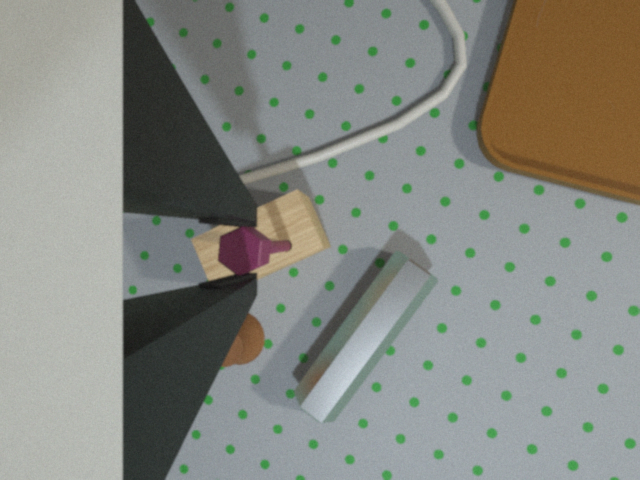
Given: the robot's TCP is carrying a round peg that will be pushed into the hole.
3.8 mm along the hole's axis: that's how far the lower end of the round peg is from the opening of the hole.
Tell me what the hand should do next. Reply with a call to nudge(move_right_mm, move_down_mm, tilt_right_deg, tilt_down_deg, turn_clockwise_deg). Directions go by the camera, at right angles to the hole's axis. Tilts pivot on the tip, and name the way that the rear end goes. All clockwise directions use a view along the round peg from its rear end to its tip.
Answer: nudge(-0.2, 0.0, 1, -1, 0)

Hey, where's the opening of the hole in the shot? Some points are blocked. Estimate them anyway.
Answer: [286, 245]

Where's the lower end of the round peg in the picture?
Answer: [285, 245]

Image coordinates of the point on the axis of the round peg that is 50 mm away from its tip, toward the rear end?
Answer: [255, 249]

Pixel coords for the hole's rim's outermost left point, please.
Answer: [280, 245]

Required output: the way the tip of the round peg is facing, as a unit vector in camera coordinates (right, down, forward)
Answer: [0.13, -0.01, 0.99]

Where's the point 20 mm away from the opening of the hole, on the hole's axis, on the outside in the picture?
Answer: [277, 246]

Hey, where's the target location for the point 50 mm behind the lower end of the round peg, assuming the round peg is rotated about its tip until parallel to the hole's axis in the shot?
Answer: [257, 247]

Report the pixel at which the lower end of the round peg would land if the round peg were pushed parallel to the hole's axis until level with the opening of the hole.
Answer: [286, 245]

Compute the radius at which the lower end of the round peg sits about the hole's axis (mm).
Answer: 0.2 mm
